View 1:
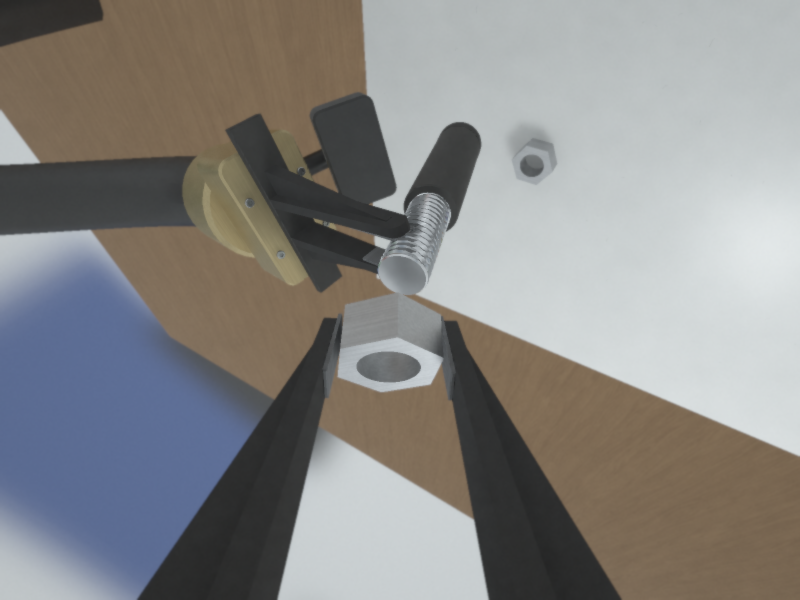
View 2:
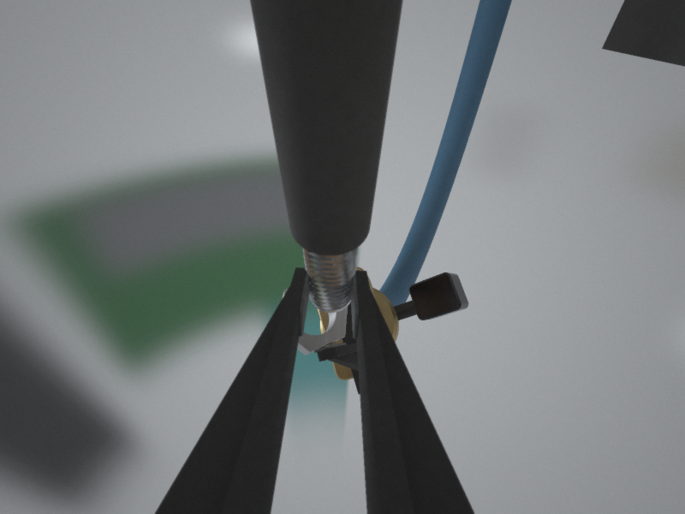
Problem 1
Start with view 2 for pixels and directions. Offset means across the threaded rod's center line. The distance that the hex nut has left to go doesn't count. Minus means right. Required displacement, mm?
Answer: -8 mm

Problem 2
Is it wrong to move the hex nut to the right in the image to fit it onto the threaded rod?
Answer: No

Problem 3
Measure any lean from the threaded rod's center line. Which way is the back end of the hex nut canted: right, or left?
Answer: It's canted left.

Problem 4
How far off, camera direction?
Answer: 1 mm too close to the camera.

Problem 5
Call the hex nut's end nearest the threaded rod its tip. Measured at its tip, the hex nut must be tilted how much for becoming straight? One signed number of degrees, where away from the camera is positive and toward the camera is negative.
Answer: +14°

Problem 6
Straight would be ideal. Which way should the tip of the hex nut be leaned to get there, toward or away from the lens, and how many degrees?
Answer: Away from the lens, 14°

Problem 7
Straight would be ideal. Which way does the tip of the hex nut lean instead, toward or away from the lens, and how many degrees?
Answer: Toward the lens, 14°
